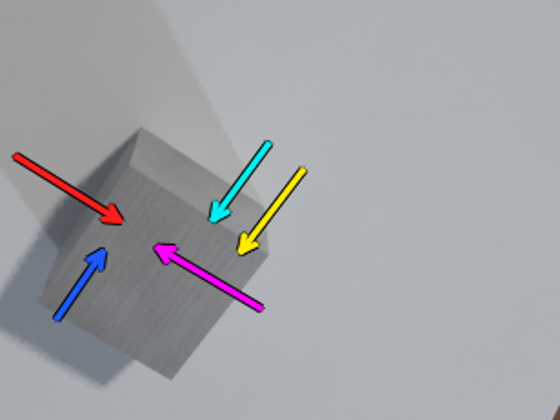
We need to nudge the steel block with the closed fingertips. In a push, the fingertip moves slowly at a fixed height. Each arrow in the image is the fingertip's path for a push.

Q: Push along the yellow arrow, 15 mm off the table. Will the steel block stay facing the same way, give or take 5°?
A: No
